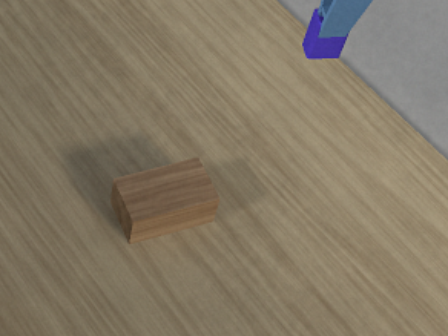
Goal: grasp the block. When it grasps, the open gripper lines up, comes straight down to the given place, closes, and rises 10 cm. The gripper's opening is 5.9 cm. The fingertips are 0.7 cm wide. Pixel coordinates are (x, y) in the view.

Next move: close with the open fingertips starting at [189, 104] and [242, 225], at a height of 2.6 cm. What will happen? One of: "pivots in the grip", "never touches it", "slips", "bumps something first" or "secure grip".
never touches it
